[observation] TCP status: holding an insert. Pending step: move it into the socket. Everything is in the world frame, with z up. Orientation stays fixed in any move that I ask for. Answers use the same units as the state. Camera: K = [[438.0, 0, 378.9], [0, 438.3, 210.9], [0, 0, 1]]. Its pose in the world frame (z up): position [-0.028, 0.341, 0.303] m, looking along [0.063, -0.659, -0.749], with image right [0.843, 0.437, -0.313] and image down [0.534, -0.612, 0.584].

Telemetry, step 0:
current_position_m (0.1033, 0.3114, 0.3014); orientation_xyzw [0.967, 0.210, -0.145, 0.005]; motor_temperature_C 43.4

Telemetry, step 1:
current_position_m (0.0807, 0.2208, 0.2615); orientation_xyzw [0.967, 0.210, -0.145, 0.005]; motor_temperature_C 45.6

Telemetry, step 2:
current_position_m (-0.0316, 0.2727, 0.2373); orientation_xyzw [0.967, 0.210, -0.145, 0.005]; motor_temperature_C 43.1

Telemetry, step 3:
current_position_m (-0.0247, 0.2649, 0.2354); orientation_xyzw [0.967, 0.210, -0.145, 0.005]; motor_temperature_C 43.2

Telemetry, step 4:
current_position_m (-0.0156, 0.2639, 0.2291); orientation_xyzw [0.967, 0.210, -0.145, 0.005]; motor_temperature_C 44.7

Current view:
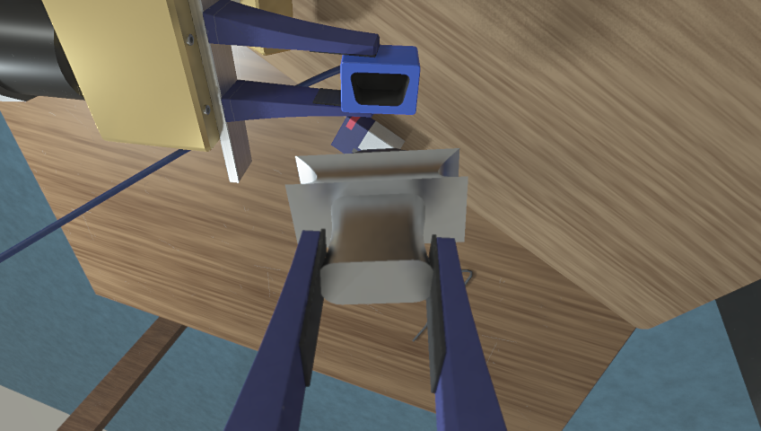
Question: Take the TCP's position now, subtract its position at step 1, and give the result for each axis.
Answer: (-0.0963, 0.0431, -0.0324)
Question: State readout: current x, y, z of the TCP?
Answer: (-0.0156, 0.2639, 0.2291)
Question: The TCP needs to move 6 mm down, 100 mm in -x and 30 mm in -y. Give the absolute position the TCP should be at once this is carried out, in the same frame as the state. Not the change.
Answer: (-0.1156, 0.2339, 0.2231)
